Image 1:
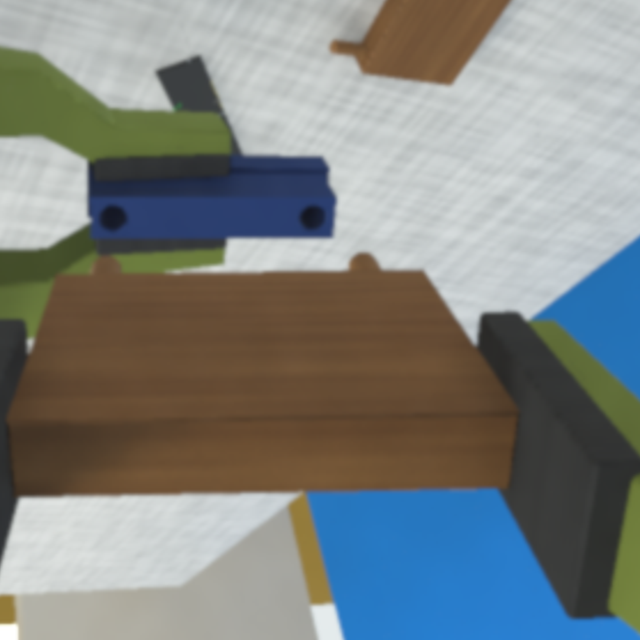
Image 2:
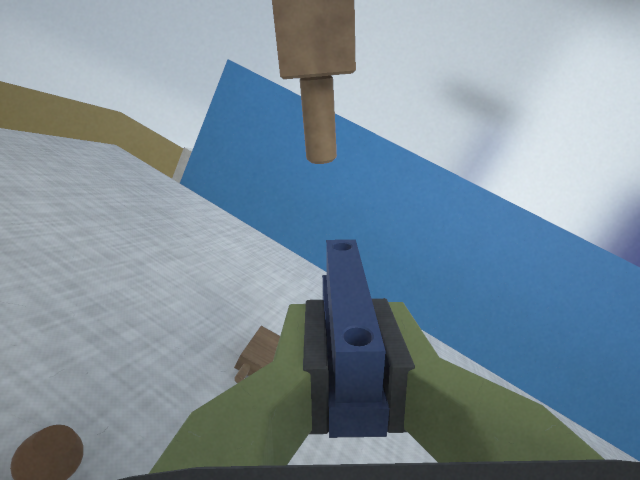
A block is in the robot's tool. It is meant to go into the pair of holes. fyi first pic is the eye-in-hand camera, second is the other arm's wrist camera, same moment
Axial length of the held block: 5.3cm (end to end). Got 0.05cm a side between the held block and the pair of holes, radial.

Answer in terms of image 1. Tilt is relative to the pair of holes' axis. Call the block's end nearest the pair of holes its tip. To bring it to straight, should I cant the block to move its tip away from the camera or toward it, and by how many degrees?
Tip toward the camera, 4°

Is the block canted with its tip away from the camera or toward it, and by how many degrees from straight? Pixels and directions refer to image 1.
Tip away from the camera, 4°

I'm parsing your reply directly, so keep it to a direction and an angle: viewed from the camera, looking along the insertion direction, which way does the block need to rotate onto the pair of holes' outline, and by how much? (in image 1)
clockwise 2°

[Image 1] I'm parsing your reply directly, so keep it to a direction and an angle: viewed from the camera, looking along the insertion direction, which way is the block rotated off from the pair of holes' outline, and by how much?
counterclockwise 2°

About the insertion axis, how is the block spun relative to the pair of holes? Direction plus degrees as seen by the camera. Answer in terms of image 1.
CCW 2°

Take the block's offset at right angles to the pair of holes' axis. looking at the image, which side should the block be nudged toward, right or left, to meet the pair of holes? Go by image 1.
left

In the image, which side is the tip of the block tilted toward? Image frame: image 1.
Right

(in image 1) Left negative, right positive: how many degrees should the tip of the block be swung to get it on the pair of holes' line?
-2°

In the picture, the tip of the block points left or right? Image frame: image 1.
right

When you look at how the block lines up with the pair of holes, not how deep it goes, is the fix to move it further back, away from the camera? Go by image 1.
Yes

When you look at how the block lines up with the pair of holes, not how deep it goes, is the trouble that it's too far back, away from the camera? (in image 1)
No
